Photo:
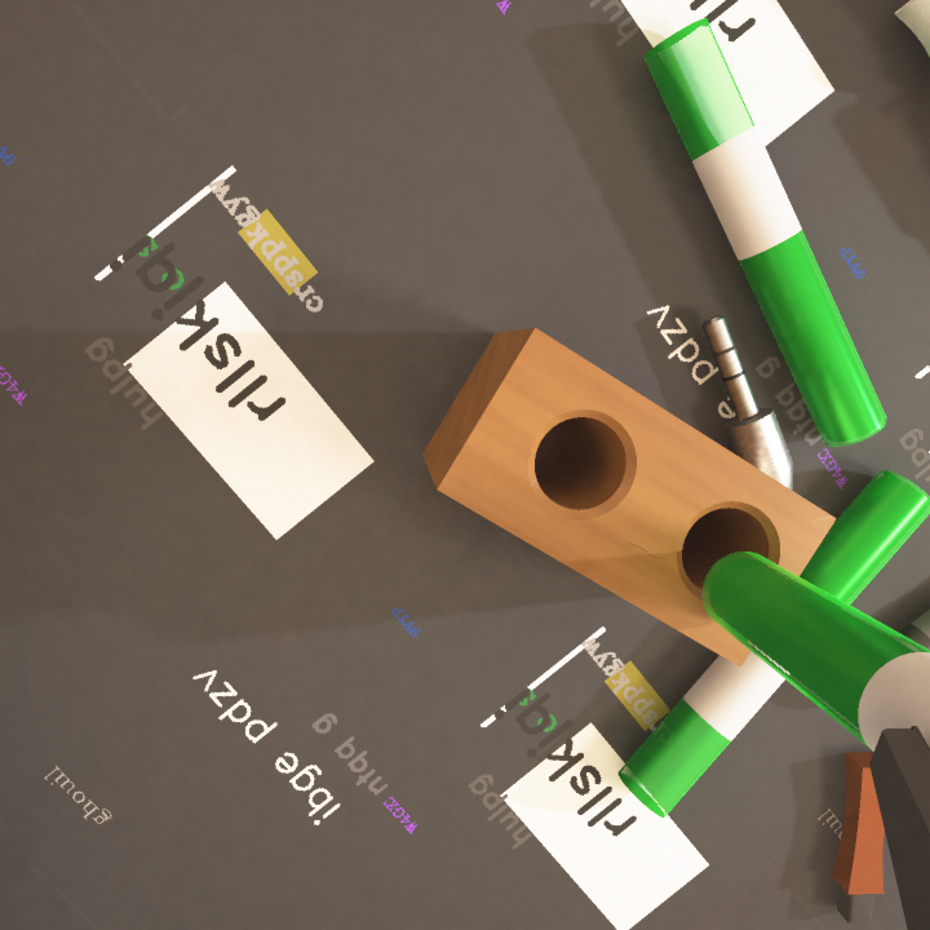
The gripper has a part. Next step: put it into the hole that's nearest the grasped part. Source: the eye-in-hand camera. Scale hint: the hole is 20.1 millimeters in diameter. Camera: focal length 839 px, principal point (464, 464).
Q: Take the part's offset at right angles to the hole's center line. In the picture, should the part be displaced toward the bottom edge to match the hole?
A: No

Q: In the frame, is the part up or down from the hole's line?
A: It's down from the line in the frame.

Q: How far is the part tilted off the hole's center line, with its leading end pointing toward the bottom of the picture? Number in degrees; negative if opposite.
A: -1

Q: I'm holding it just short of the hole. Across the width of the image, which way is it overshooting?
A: To the right.

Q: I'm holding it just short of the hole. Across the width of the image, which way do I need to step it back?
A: To the left.

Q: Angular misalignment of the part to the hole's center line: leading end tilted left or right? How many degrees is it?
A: left, 1°
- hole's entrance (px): (729, 554)
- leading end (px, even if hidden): (738, 589)
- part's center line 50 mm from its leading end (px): (877, 683)
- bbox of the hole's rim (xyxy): [684, 509, 772, 598]
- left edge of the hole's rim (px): (684, 555)
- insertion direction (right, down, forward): [-0.10, -0.14, 0.99]
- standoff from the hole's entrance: 3 mm
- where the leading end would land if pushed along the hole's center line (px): (733, 585)
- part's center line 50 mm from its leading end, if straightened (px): (872, 678)
